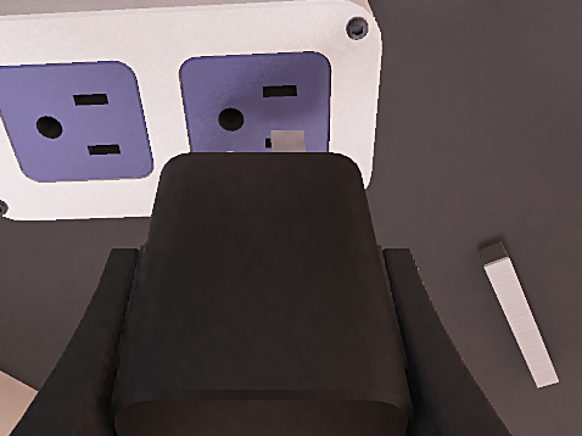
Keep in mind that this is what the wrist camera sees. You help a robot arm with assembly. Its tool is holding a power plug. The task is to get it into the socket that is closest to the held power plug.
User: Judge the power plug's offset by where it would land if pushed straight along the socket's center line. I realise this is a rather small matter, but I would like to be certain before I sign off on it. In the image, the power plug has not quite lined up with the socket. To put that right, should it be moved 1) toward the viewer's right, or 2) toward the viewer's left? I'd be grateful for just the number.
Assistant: 2
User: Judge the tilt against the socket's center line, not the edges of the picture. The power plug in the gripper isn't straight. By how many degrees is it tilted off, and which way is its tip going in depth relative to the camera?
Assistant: 3°, tip toward the camera
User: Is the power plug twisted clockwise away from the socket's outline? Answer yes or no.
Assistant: Yes
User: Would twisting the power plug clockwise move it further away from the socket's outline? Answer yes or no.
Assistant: Yes
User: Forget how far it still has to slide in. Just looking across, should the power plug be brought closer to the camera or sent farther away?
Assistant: closer
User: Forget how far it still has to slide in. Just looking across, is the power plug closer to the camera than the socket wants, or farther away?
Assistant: farther away
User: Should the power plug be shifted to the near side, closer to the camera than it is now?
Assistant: Yes
